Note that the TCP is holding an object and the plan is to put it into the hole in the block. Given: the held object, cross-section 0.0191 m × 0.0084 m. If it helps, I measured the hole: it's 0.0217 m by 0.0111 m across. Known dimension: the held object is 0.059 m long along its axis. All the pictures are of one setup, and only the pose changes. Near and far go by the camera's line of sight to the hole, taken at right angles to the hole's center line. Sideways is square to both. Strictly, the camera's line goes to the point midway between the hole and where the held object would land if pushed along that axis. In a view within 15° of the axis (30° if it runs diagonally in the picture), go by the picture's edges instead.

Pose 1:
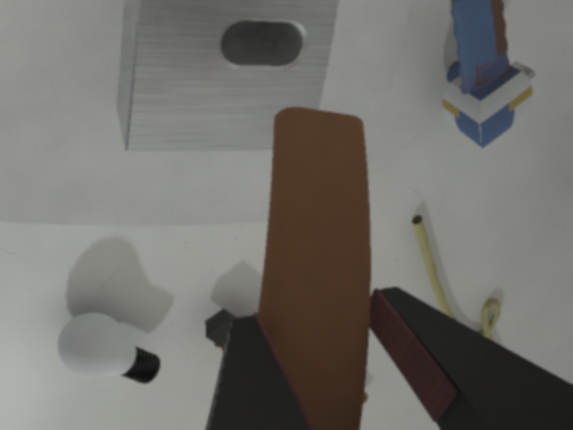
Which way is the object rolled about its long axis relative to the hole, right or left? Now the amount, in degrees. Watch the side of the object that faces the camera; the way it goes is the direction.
1.4° left

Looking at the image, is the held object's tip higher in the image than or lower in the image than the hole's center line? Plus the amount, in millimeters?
7 mm lower

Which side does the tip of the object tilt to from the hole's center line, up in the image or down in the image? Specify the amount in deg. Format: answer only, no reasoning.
27.1° up

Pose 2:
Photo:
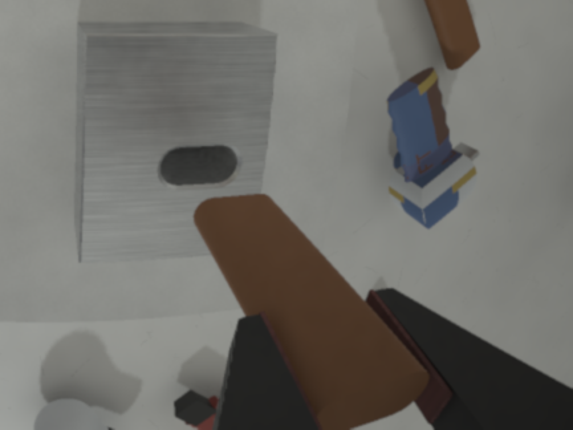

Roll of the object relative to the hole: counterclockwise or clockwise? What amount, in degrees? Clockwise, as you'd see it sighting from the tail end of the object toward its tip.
0.0°

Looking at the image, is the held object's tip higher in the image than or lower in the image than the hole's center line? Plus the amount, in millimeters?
0 mm

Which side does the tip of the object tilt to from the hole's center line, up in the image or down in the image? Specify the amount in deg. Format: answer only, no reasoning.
0.0°

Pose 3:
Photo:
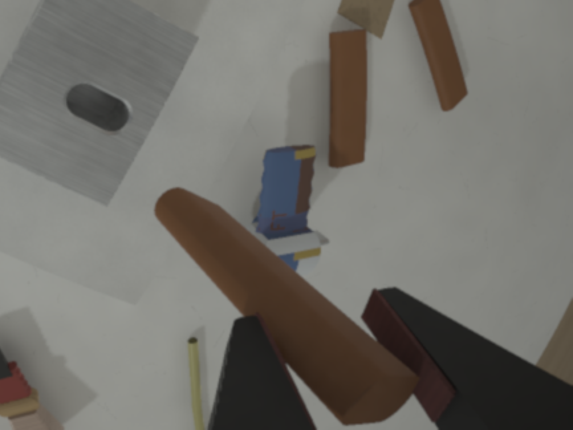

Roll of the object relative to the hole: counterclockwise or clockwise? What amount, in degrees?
3.4° clockwise

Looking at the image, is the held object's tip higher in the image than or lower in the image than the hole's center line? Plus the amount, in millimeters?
10 mm lower

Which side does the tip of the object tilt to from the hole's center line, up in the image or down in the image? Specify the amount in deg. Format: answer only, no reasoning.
6.0° up

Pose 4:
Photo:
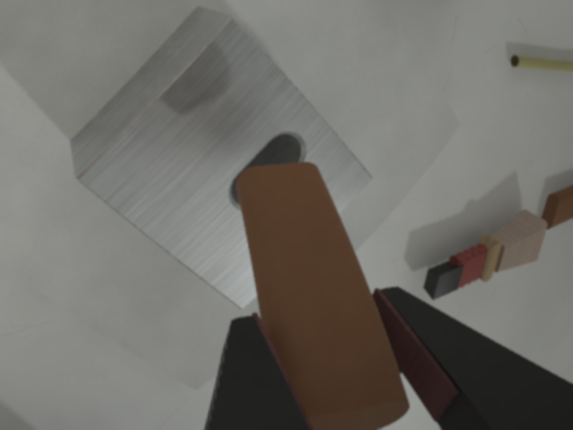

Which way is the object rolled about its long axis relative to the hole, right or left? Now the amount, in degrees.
40.8° right

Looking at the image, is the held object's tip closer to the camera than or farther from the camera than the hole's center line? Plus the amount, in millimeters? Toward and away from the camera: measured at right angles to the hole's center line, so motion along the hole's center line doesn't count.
6 mm closer

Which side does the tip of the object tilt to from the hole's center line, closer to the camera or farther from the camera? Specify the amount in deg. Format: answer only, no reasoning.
0.8° farther

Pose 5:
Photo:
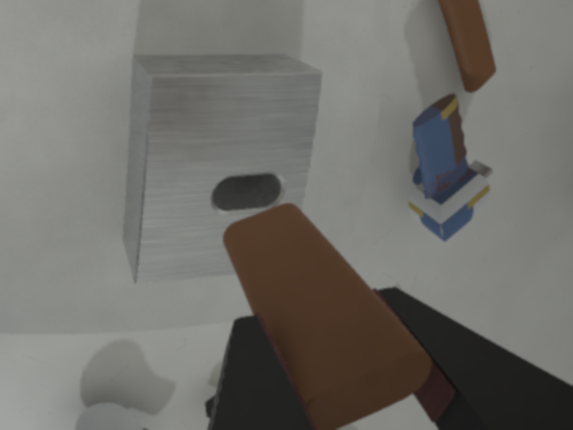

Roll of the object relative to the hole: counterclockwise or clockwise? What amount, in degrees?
20.0° counterclockwise

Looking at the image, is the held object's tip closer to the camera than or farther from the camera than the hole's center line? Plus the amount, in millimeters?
12 mm closer

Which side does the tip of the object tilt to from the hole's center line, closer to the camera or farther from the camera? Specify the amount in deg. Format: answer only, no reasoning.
11.7° farther

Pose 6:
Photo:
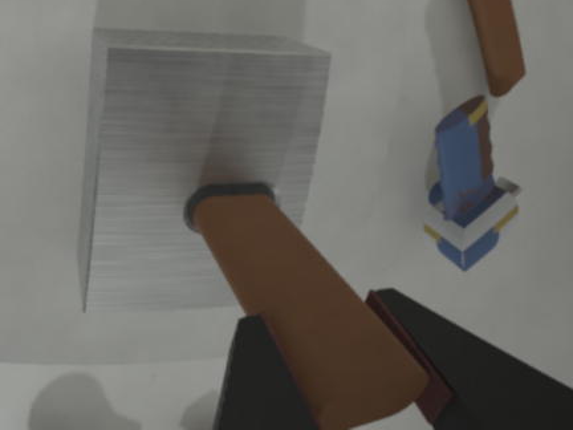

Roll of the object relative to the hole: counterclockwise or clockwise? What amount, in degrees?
0.0°

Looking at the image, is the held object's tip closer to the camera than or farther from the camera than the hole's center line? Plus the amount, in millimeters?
0 mm

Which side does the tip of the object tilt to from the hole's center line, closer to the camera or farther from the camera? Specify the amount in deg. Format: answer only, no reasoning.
0.1° closer

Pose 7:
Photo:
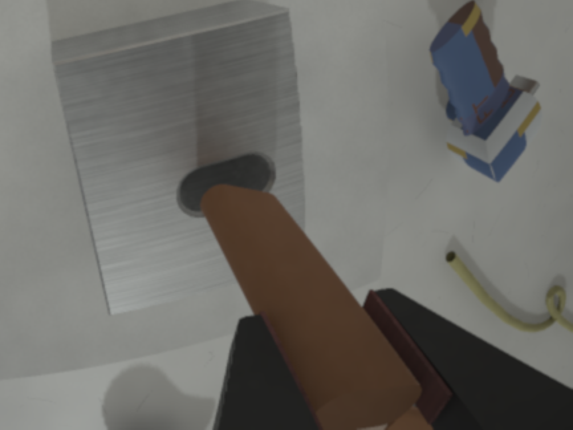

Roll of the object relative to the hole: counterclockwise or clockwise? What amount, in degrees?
27.2° clockwise

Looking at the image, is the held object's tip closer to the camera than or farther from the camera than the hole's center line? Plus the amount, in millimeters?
4 mm farther

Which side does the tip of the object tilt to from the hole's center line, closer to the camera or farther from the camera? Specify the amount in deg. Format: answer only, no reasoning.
0.8° closer

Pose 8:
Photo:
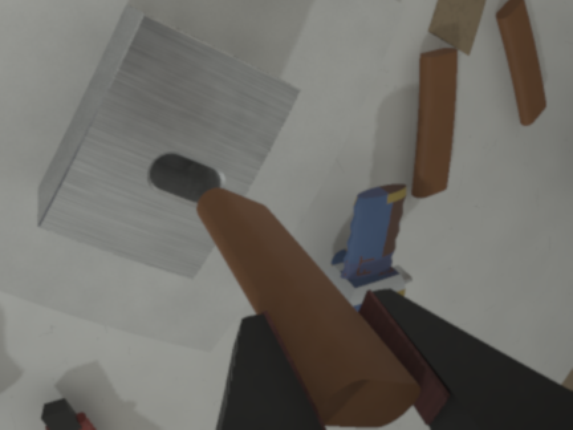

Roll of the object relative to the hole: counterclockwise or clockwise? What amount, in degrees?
1.2° clockwise

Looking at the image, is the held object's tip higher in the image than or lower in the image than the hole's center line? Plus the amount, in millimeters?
5 mm higher

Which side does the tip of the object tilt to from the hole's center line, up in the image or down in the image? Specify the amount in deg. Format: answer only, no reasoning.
0.0°
